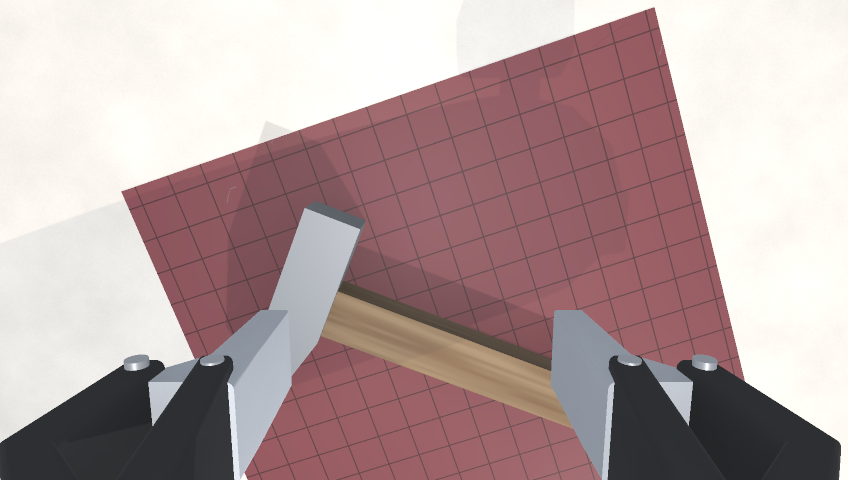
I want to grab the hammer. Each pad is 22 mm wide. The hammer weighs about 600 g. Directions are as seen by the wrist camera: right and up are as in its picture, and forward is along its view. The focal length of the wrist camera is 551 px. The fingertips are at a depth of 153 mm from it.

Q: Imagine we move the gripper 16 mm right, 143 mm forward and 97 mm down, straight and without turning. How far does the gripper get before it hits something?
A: All the way

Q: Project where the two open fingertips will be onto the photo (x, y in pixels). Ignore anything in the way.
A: (385, 477) and (520, 477)

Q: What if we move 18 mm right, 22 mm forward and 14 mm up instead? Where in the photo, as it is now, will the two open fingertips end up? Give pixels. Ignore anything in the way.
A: (363, 291) and (593, 291)

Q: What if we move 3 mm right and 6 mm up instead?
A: (299, 328) and (561, 328)

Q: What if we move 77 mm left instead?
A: (14, 348) and (277, 348)

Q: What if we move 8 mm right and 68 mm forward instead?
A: (352, 315) and (533, 315)

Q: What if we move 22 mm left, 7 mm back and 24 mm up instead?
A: (198, 264) and (474, 265)

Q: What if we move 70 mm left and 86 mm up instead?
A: (37, 37) and (299, 38)

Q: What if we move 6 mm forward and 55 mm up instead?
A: (295, 155) and (547, 156)
